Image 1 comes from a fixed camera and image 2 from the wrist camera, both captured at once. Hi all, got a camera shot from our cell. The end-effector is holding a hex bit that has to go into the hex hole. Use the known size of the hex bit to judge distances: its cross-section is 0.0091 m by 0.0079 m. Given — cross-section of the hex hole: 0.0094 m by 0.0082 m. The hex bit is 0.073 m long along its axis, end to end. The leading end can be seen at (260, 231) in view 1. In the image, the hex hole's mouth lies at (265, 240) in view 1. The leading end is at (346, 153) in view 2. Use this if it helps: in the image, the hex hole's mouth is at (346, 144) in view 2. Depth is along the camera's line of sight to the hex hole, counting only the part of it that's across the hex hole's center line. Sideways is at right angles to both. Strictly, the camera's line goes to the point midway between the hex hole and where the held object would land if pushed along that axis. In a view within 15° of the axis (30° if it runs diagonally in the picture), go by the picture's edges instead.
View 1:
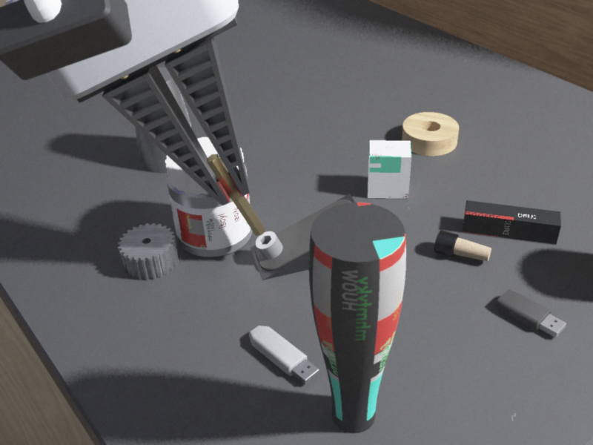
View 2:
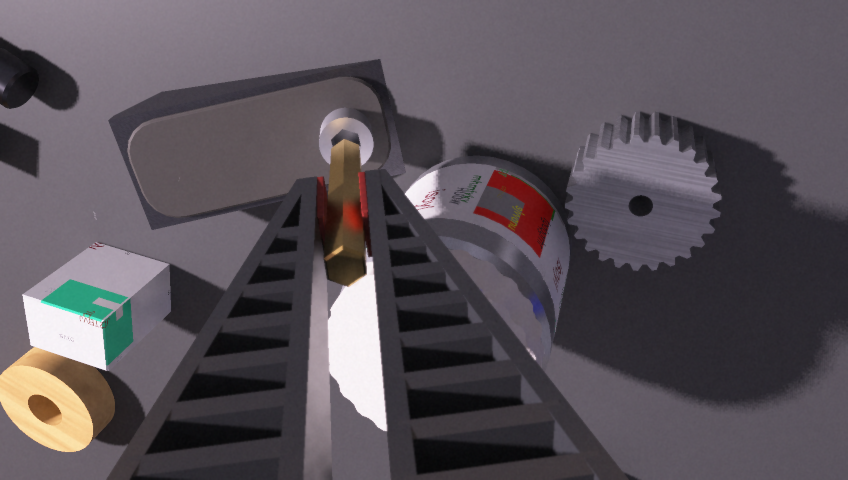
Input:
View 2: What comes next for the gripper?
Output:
Roll the hex bit 6° anticlockwise, as seen from its tail end. Then slide it straight in.
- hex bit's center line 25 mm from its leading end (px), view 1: (245, 208)
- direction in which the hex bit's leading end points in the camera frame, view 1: [0.39, 0.65, 0.65]
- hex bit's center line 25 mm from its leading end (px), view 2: (346, 183)
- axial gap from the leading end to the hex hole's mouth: 9.1 mm
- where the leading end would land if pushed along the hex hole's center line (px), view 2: (346, 144)
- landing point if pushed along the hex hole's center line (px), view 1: (265, 239)
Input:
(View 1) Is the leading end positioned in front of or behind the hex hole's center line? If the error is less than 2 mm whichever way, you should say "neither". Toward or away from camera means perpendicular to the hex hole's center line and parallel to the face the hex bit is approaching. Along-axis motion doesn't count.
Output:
neither
